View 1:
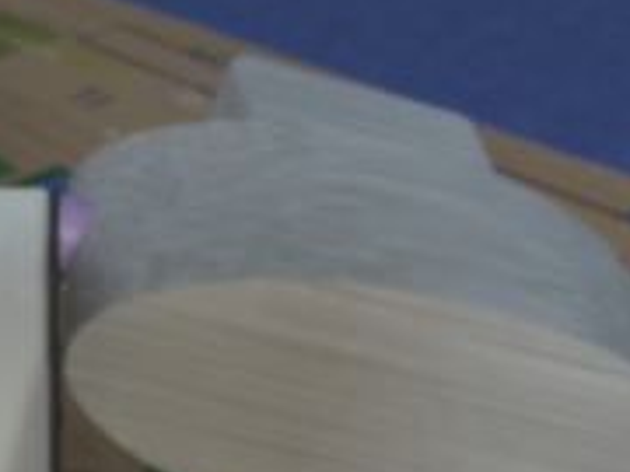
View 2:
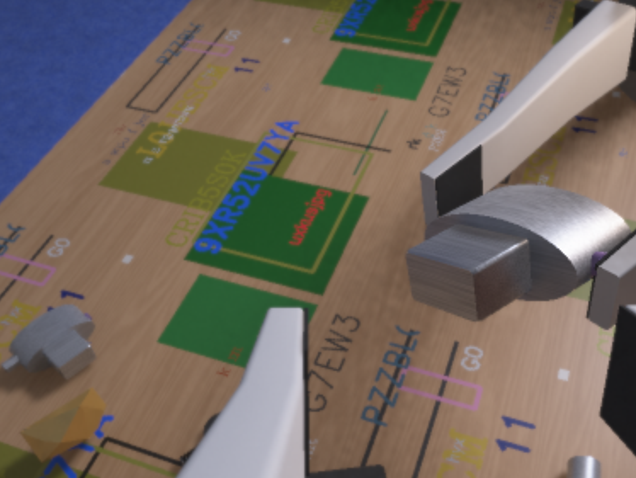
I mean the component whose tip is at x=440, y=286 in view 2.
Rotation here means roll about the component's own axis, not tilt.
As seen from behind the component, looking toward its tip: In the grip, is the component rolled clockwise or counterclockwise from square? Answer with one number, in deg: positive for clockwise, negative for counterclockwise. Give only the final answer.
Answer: 16.9
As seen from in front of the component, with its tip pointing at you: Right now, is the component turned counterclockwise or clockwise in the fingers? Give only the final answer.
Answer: counterclockwise
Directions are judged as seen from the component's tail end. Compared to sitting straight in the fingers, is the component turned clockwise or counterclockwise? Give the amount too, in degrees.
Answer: 16.9° clockwise
